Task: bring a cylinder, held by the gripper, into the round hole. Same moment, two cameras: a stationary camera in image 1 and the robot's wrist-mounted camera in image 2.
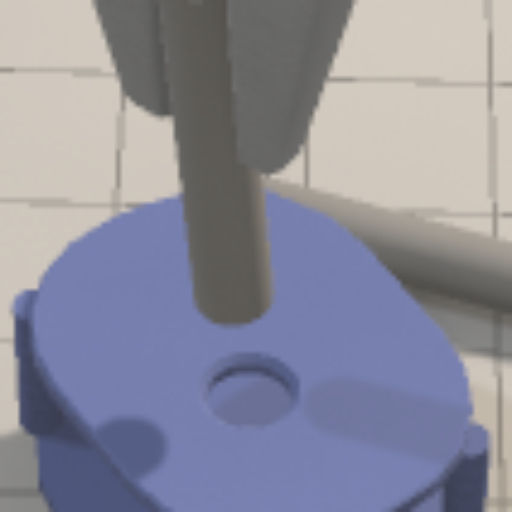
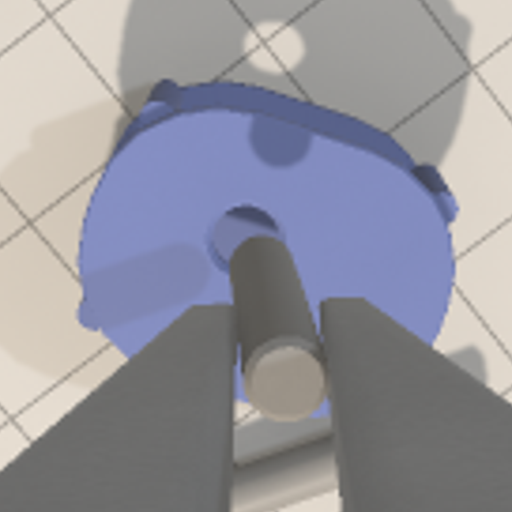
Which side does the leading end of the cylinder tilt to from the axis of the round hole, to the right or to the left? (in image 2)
Left
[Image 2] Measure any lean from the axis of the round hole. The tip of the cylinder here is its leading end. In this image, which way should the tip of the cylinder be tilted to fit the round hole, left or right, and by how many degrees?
Right, 3 degrees
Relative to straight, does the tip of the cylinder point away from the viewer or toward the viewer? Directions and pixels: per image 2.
away
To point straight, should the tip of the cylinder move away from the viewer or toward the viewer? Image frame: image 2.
toward
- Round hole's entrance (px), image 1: (249, 390)
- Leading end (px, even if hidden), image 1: (234, 301)
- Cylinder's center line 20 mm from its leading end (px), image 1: (220, 172)
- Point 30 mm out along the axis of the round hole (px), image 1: (251, 199)
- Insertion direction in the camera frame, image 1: [-0.08, 0.66, 0.75]
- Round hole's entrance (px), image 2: (245, 239)
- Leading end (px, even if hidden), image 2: (261, 266)
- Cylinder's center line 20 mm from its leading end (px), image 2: (270, 304)
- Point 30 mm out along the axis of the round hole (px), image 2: (243, 306)
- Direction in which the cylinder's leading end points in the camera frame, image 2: [-0.10, -0.13, 0.99]
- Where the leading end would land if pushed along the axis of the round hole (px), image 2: (261, 240)
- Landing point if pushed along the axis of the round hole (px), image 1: (234, 380)
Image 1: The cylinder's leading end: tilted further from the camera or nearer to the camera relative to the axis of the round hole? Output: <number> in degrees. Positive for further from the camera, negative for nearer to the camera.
1
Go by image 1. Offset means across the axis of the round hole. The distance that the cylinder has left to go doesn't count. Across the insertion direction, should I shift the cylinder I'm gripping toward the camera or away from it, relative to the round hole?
I should shift it toward the camera.
